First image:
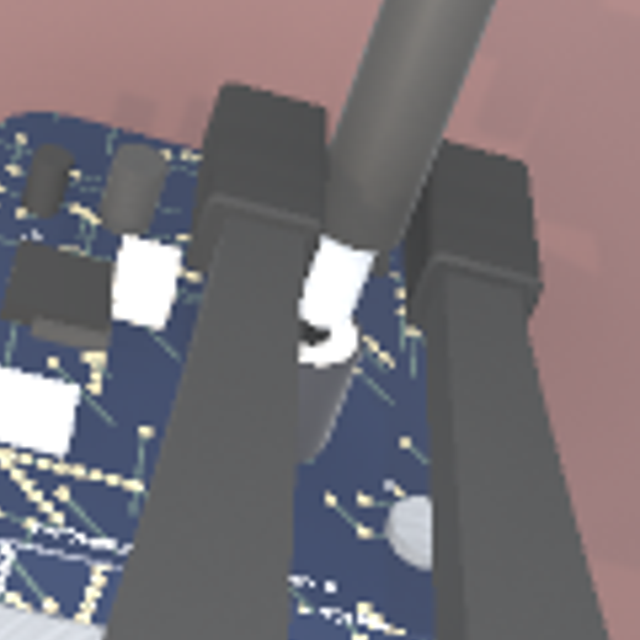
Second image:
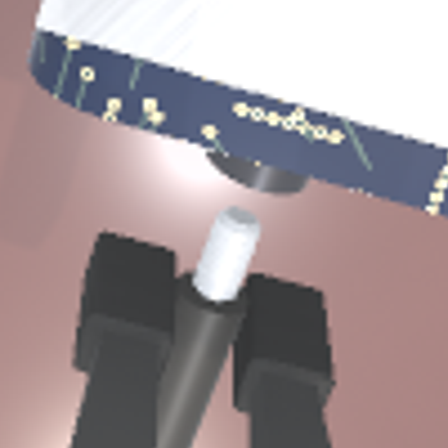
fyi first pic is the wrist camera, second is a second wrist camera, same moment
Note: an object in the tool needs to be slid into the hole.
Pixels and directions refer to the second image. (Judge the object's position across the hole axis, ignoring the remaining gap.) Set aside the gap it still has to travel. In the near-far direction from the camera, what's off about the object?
It's too near the camera.
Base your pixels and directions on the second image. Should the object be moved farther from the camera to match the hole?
Yes
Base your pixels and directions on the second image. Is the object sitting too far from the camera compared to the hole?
No
